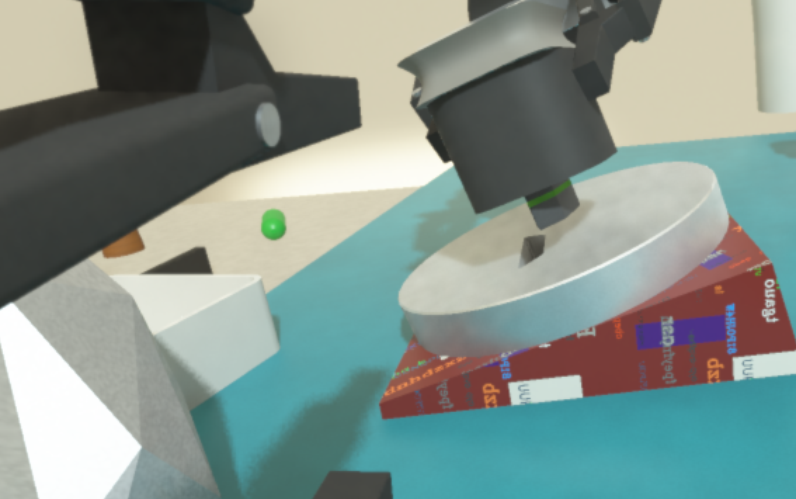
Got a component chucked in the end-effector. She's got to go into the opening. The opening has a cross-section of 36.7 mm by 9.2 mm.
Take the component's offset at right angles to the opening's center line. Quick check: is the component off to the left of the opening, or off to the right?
It's off to the right.

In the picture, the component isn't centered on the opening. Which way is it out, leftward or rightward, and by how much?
Rightward, 14.4 mm

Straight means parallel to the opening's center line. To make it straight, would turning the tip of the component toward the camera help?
No

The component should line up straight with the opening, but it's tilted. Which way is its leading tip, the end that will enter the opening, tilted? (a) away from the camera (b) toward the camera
b

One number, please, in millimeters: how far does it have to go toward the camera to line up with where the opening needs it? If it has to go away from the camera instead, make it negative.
-10.5 mm

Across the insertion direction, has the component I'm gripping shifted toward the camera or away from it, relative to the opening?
It has shifted toward the camera.

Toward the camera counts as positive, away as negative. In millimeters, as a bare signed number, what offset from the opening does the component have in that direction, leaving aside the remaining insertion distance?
10.5
